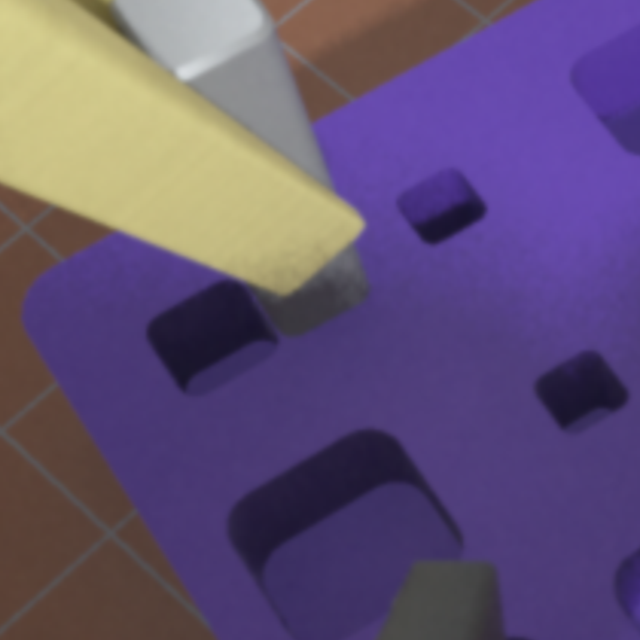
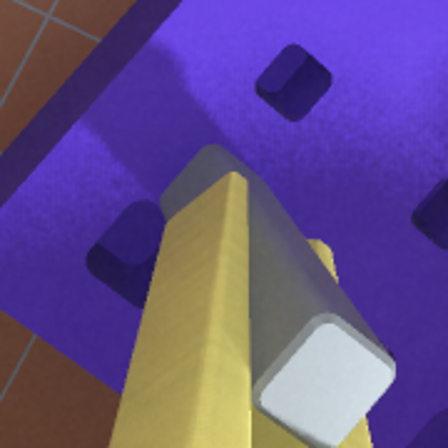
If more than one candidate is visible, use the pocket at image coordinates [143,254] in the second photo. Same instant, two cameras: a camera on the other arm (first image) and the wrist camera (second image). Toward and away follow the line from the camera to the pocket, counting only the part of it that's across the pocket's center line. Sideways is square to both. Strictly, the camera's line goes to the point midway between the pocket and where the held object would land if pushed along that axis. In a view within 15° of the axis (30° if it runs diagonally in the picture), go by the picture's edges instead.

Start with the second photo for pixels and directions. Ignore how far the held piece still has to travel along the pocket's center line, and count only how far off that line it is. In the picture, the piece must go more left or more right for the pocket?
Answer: More left
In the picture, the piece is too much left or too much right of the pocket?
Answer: Too much right
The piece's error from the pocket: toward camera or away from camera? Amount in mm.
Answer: Toward camera, 6.4 mm.
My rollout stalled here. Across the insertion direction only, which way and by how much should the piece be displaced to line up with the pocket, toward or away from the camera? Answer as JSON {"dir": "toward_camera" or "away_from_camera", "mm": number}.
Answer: {"dir": "away_from_camera", "mm": 6.4}
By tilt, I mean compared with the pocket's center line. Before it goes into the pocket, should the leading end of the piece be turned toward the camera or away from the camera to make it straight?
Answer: away
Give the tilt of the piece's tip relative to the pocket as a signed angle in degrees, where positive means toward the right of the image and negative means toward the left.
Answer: -3°
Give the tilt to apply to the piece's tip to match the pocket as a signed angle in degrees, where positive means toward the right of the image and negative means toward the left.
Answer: +3°
